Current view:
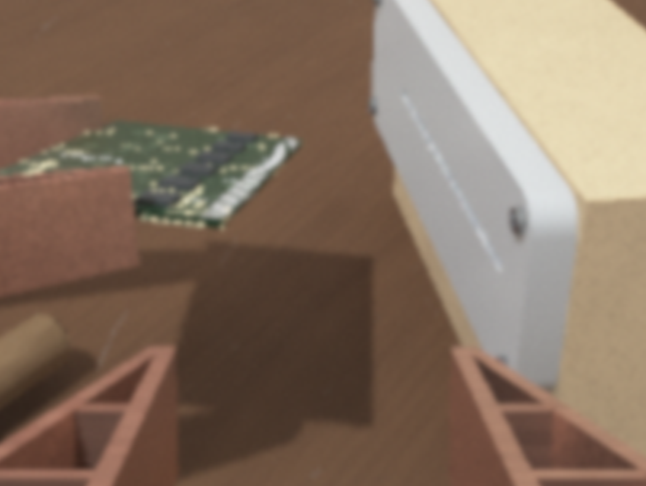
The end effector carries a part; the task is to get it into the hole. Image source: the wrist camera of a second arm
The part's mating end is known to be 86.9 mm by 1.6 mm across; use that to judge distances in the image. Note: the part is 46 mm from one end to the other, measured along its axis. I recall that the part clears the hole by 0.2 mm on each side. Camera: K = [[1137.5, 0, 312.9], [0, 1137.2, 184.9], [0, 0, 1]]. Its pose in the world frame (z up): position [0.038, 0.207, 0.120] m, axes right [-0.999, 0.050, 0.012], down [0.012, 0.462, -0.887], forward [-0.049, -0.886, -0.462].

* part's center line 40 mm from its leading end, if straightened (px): (67, 187)
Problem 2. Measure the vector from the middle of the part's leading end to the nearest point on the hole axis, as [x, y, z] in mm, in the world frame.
[2.0, -20.7, -10.7]
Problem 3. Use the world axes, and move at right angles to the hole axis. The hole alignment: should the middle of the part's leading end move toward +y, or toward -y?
-y
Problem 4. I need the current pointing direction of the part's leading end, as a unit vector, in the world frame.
[-0.98, 0.21, -0.03]
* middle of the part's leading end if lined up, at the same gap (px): (260, 176)
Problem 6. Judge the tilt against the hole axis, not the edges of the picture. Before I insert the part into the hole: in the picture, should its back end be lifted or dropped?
Dropped
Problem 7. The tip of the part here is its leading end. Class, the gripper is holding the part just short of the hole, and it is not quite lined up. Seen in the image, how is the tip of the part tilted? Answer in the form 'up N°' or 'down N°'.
down 9°
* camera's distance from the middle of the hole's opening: 25.9 cm
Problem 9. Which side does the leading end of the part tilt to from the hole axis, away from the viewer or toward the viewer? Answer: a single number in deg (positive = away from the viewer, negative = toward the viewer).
-15
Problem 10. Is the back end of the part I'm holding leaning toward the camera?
No.
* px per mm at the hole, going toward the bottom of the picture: 4.4
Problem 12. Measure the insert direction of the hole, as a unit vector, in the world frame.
[-1.00, -0.10, 0.00]
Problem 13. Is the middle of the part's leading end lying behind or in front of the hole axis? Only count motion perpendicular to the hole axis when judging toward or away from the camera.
in front
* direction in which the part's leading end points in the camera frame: [0.99, 0.11, -0.12]
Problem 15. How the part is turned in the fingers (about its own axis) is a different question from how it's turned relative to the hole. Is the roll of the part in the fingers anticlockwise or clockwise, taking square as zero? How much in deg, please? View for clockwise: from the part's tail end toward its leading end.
0°
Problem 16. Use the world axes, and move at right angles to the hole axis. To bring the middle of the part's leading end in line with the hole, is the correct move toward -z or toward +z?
-z
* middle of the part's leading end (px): (270, 176)
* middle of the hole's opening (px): (444, 166)
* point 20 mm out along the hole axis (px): (357, 171)
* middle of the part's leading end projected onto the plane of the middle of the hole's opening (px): (472, 164)
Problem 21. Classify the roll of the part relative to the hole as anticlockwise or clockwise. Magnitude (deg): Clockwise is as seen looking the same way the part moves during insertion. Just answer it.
anticlockwise, 16°
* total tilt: 18°
